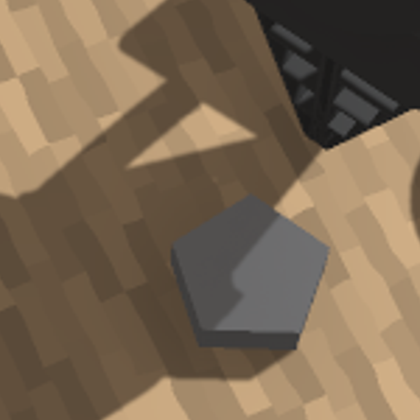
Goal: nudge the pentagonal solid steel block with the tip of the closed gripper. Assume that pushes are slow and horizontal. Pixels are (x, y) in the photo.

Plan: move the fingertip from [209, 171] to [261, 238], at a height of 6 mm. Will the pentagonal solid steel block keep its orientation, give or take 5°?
No.
